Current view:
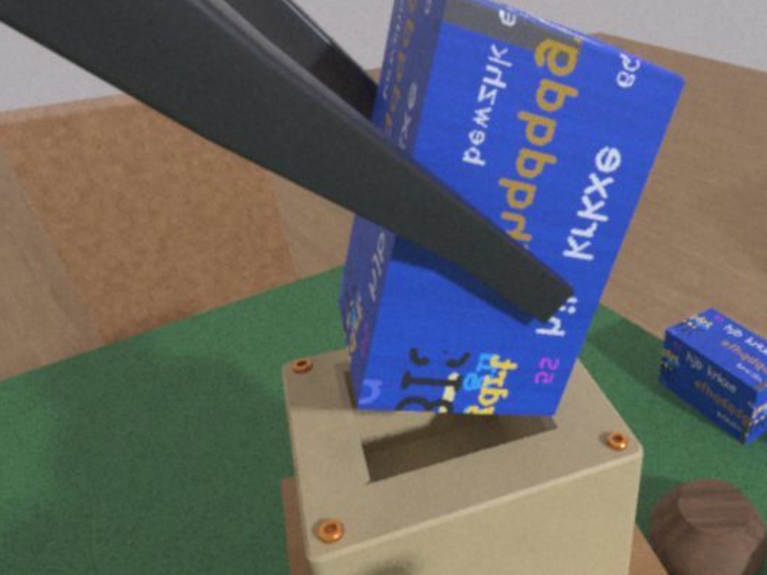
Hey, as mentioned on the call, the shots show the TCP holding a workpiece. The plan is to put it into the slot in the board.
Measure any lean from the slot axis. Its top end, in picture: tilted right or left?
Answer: right
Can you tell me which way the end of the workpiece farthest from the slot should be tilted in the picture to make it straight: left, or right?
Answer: Left
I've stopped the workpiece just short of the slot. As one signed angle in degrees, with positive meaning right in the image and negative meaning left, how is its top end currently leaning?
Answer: 19°
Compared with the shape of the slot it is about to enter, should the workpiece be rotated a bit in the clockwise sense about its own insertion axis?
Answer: No
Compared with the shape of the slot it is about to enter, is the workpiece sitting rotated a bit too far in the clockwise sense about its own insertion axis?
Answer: Yes
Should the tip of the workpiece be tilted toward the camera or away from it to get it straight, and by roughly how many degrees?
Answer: Away from the camera, 4°
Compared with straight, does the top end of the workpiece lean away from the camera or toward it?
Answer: away
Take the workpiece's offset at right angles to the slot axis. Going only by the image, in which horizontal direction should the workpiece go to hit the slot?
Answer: Leftward
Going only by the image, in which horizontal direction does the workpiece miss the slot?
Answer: Rightward
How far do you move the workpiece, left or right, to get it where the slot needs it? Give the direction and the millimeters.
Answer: 1.6 mm left
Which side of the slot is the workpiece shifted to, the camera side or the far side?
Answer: The camera side, 9.1 mm.
